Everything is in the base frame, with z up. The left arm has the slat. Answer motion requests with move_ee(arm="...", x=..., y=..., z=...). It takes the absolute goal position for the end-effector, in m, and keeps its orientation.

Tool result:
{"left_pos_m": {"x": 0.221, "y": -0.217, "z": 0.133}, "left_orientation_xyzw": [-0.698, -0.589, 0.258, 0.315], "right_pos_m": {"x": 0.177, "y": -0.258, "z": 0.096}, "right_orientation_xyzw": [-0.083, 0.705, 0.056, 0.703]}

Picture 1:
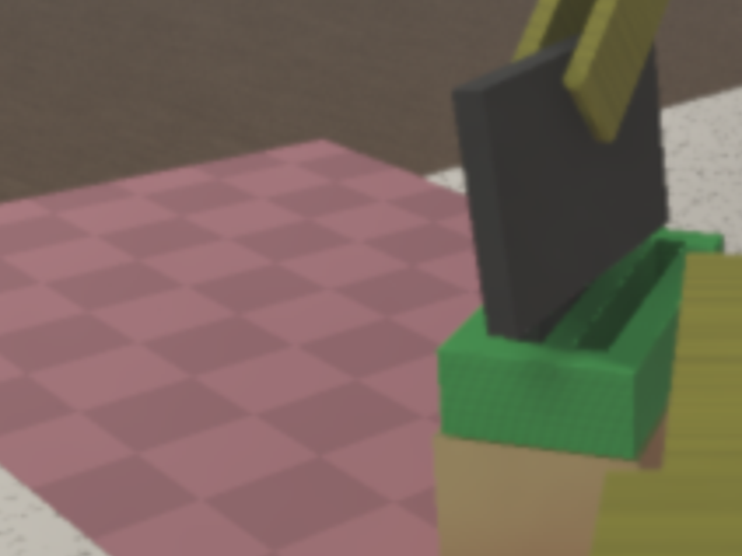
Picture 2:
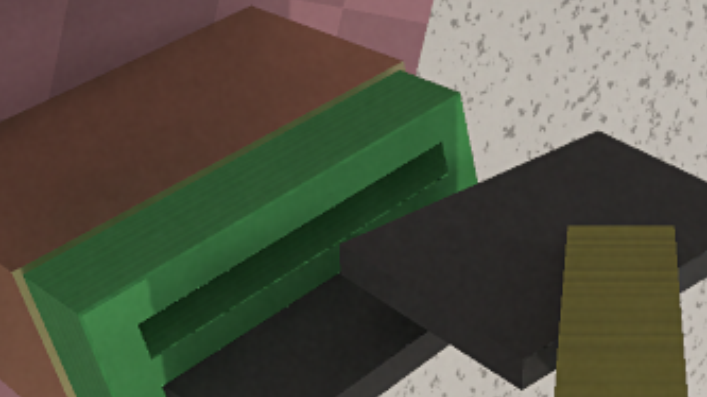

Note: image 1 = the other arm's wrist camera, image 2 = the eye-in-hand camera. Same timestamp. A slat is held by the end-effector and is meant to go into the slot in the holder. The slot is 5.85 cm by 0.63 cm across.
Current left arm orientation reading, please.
[-0.698, -0.589, 0.258, 0.315]
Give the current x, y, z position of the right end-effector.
{"x": 0.177, "y": -0.258, "z": 0.096}
